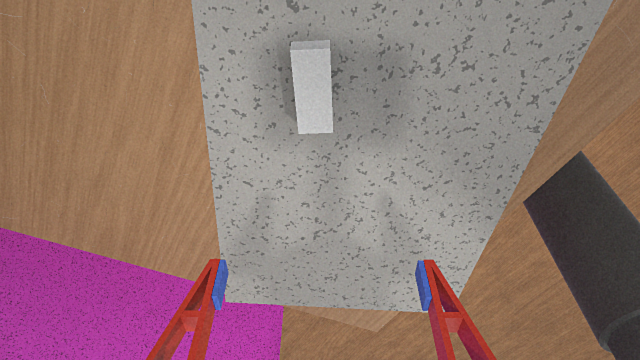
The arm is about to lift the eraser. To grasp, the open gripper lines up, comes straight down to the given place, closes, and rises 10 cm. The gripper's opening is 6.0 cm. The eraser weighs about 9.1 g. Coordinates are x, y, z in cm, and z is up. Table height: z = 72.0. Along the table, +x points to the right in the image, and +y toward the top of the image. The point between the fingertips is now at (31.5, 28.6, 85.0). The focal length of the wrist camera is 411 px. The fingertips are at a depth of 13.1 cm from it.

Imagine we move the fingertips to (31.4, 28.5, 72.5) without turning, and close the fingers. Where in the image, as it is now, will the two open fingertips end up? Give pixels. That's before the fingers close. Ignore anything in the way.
(265, 84) and (374, 84)

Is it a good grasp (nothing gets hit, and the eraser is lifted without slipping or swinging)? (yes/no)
yes
